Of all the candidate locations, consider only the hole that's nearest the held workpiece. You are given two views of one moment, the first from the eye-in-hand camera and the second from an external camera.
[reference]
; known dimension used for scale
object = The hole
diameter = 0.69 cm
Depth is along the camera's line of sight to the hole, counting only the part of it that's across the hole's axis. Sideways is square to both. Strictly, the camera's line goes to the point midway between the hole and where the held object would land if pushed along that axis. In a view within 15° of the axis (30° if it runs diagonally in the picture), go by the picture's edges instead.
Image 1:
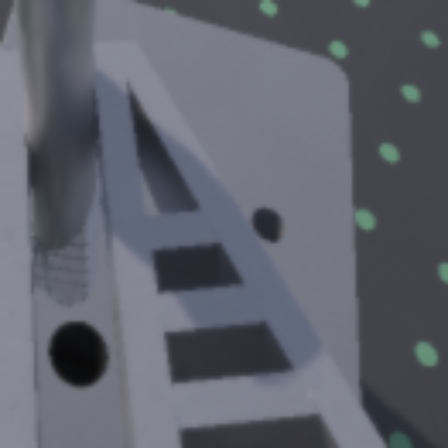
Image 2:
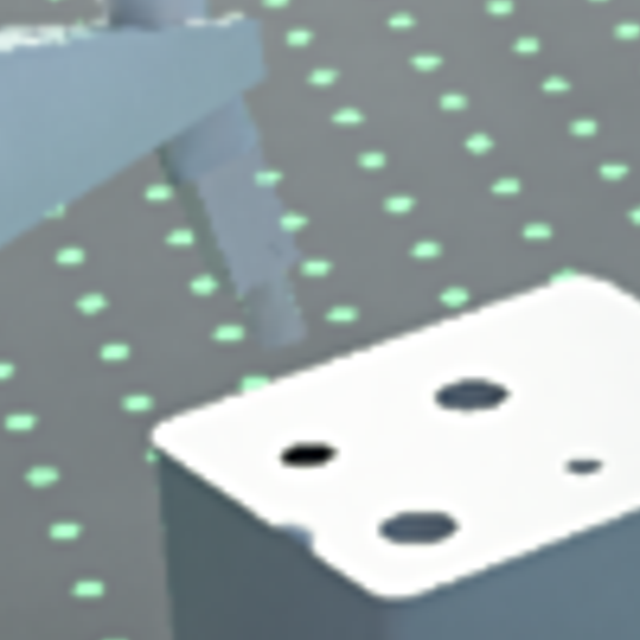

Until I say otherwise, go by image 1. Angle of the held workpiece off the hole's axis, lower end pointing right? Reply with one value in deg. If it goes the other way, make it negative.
9.3

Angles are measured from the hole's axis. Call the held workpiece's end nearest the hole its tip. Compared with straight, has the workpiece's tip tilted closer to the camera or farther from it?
Farther from the camera.

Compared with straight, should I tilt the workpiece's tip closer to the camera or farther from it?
Closer to the camera.

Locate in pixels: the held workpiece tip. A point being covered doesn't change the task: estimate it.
(68, 277)

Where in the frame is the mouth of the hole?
(78, 353)

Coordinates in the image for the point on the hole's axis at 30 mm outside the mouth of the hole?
(141, 208)

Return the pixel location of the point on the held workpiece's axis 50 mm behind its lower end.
(58, 50)

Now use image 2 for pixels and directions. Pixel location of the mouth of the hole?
(308, 454)

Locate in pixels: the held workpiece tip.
(282, 338)

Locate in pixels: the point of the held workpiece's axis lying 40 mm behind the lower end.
(164, 31)

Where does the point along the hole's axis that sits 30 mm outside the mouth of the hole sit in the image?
(290, 224)

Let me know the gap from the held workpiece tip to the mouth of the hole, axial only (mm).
13.5 mm

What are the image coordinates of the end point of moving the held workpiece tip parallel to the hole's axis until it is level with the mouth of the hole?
(290, 440)

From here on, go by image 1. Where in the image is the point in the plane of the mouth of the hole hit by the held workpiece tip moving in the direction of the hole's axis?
(43, 339)

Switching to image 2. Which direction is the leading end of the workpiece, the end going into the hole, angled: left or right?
right

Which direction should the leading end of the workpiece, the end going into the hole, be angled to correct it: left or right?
left

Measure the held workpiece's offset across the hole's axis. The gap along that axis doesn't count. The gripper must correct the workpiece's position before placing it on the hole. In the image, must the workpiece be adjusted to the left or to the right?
To the right

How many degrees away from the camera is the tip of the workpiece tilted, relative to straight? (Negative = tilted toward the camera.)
-5.2°

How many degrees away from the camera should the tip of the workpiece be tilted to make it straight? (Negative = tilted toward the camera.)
5.2°
